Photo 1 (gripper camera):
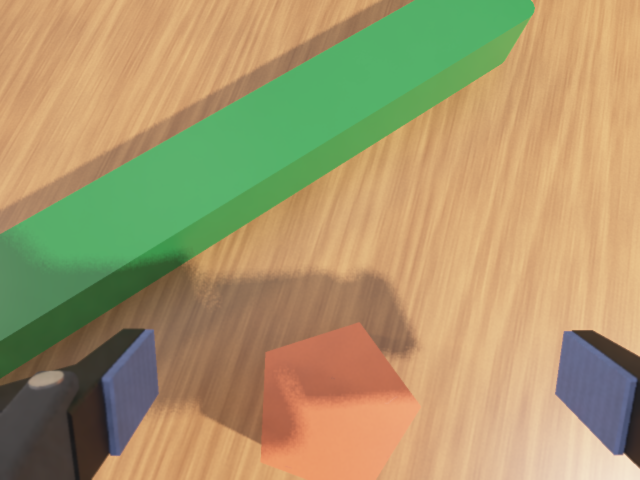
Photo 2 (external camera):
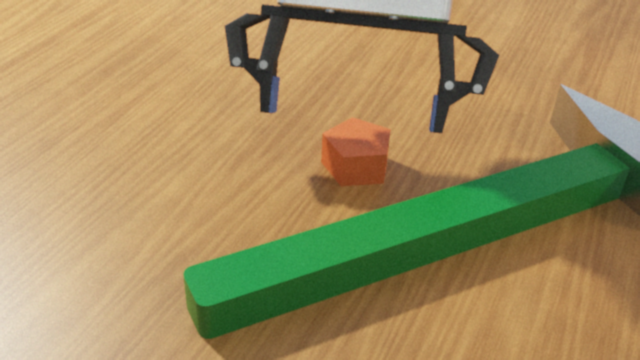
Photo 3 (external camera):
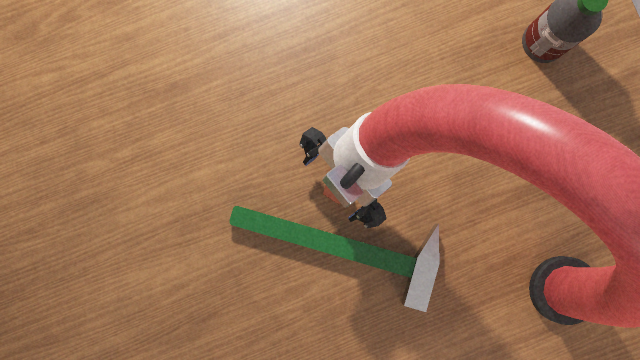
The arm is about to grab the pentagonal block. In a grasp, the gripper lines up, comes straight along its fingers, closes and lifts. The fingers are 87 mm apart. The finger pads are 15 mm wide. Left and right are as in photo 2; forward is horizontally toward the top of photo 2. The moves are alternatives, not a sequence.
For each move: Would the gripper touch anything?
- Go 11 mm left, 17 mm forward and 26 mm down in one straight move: No.
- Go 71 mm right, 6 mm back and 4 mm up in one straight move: No.
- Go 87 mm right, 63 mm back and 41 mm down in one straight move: Yes.
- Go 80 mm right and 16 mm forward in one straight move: No.
